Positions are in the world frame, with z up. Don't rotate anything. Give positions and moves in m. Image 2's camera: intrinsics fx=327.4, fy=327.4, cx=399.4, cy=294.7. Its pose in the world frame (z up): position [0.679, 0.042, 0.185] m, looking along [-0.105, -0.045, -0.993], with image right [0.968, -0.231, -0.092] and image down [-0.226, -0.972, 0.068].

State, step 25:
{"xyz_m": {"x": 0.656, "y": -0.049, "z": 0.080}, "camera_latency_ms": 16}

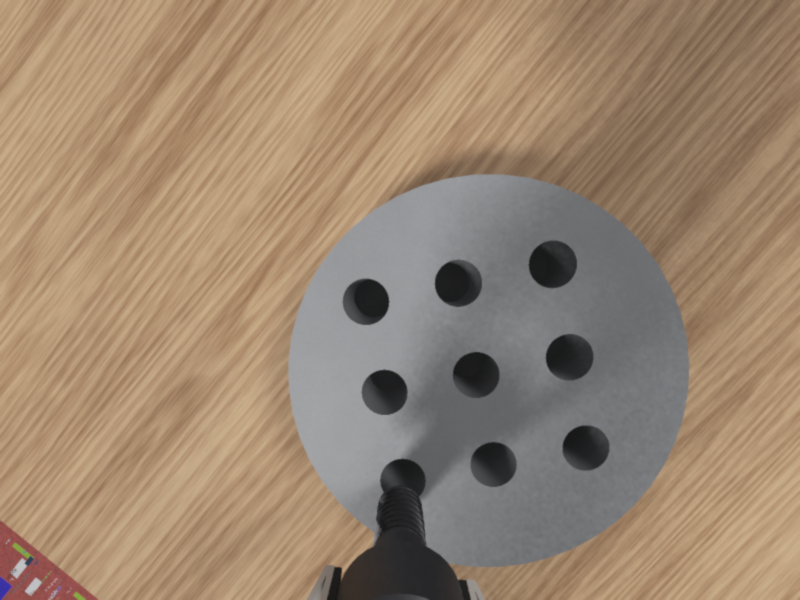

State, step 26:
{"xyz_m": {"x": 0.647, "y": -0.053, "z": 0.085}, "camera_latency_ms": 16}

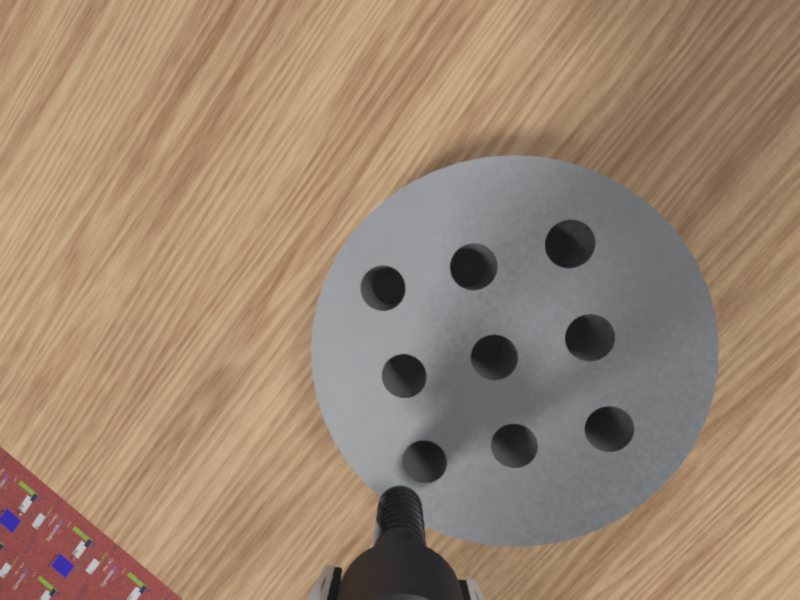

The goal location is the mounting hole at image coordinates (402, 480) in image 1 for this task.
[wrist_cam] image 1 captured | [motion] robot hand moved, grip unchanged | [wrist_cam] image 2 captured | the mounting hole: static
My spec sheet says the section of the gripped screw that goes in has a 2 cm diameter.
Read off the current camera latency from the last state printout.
16 ms
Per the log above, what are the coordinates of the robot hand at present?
{"x": 0.647, "y": -0.053, "z": 0.085}
